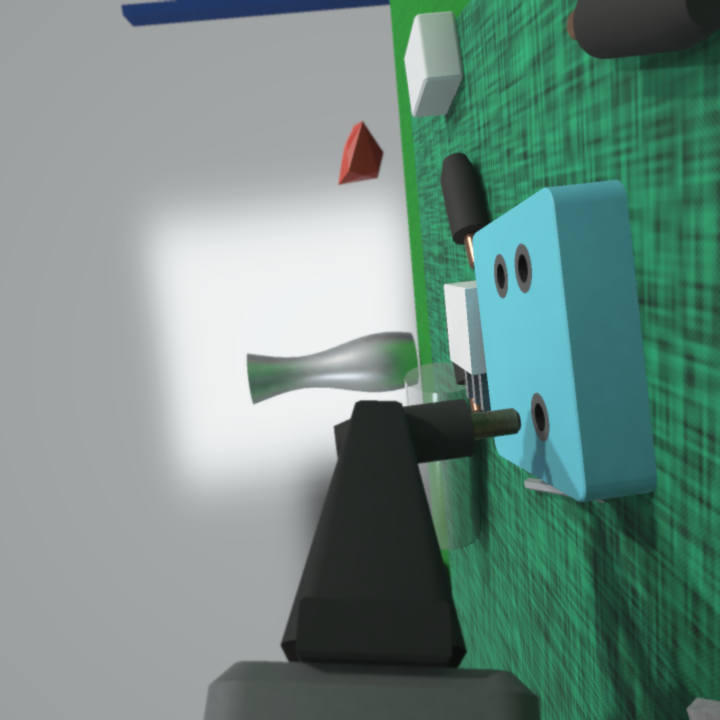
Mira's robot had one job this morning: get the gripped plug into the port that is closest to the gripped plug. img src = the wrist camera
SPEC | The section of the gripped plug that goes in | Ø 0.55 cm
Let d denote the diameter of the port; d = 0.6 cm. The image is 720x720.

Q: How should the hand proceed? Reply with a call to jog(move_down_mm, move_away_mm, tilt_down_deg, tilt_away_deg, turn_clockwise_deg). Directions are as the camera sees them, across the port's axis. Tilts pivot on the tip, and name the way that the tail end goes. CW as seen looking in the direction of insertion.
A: jog(-0.1, -0.2, 0, 0, 0)
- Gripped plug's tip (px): (518, 420)
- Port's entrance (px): (539, 417)
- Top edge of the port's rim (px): (537, 403)
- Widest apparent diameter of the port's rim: 29 px
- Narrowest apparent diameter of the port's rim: 9 px
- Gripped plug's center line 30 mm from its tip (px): (376, 439)
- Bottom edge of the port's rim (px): (542, 431)
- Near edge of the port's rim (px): (544, 416)
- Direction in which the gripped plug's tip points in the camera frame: [0.99, -0.12, 0.07]
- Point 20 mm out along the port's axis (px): (446, 429)
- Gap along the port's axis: 4.7 mm
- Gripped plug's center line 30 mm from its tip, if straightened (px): (376, 439)
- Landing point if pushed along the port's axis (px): (539, 417)
